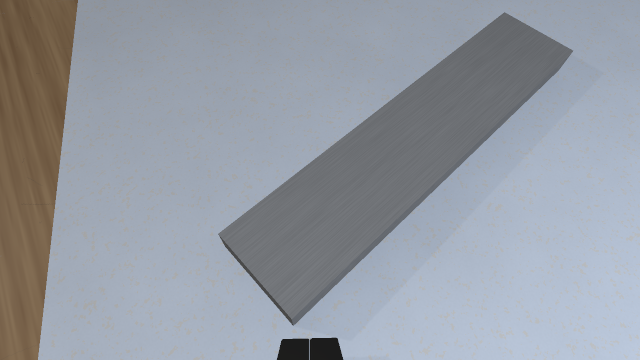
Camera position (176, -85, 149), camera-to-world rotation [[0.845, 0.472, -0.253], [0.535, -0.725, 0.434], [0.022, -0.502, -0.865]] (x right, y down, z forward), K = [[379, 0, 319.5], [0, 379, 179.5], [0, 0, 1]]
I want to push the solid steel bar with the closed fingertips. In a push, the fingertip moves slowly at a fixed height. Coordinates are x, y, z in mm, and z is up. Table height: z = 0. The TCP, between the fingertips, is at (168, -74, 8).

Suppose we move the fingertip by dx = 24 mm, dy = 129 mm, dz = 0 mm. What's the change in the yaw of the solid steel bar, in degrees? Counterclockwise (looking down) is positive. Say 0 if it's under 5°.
0

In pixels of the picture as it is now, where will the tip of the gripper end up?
(502, 132)
